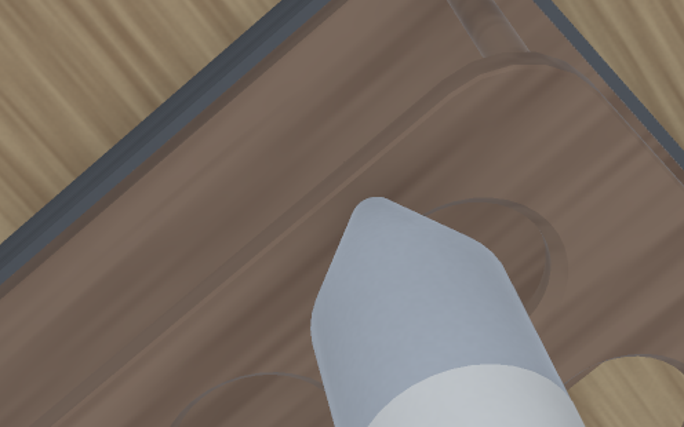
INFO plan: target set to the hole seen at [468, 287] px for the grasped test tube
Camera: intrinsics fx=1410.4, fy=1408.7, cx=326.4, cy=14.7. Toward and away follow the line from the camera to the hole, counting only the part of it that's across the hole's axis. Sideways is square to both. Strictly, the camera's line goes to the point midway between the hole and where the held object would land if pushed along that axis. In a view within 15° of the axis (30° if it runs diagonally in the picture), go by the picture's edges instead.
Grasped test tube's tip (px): (374, 216)
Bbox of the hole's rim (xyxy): [380, 210, 555, 360]
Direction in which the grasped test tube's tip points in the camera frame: [-0.18, -0.41, 0.90]
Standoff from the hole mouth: 2 mm
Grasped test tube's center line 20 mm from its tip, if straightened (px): (414, 322)
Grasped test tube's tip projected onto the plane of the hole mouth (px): (371, 209)
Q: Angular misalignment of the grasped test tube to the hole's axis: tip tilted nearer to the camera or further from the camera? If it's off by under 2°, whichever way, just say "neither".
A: neither
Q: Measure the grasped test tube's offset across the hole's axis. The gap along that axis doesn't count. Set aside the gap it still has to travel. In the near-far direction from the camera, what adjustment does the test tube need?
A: Move it farther from the camera.
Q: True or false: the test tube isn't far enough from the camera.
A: True
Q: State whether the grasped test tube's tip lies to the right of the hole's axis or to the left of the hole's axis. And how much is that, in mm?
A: Left, 7 mm
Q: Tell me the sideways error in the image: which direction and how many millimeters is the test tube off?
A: Left, 7 mm
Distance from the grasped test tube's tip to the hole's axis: 17 mm
